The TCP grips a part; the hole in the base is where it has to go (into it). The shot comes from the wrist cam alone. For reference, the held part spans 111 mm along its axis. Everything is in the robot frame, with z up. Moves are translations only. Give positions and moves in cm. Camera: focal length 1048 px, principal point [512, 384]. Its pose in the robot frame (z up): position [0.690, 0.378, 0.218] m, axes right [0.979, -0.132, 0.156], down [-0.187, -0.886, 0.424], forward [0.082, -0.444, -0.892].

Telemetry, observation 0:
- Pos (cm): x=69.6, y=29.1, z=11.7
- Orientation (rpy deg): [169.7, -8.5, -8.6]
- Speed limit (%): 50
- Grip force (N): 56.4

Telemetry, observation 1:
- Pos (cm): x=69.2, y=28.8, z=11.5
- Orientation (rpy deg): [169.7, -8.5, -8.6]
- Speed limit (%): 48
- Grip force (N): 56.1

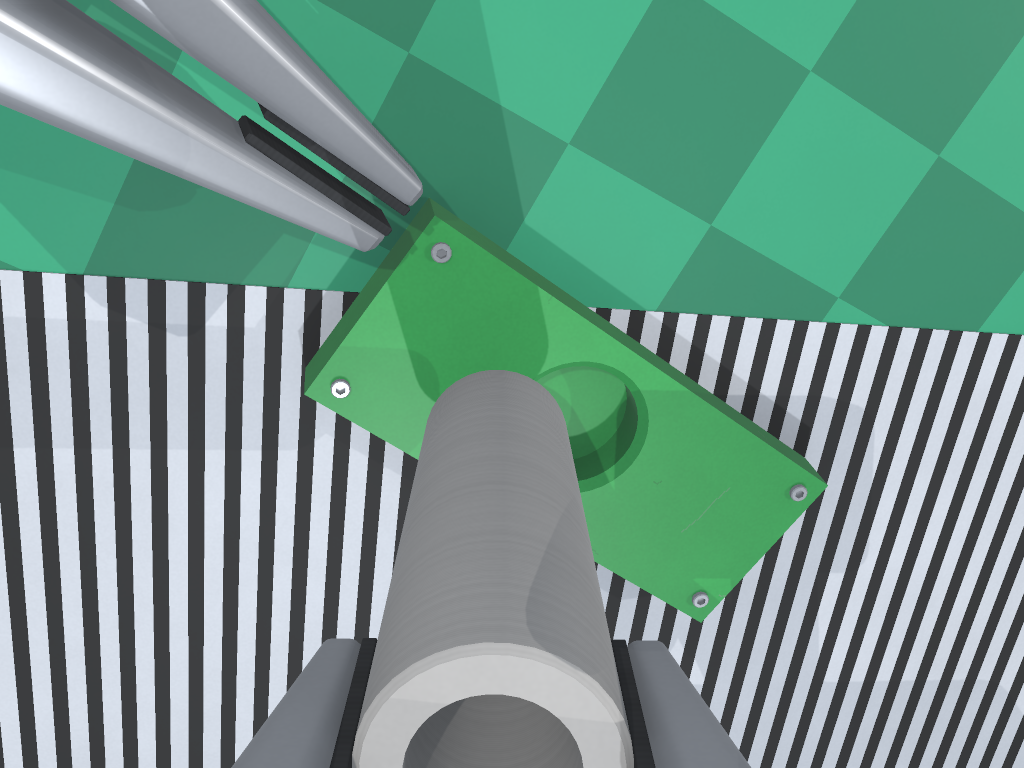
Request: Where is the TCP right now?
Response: x=69.2, y=28.8, z=11.5
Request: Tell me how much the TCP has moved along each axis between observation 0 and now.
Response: x=-0.4, y=-0.3, z=-0.2
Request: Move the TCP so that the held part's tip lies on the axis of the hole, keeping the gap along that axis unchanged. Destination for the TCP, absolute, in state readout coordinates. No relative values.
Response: x=71.1, y=27.7, z=11.5
